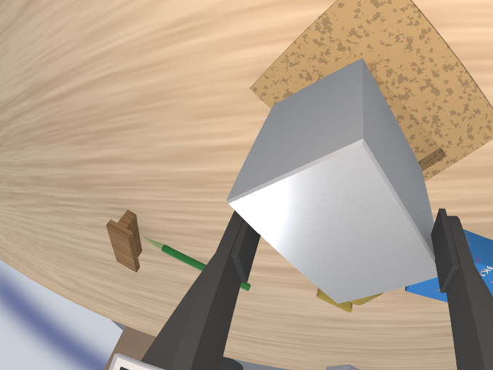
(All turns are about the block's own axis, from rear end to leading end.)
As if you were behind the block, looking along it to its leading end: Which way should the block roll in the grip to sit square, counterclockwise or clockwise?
Clockwise
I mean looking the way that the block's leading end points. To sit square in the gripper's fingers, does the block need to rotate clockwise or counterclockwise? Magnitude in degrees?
31 degrees clockwise
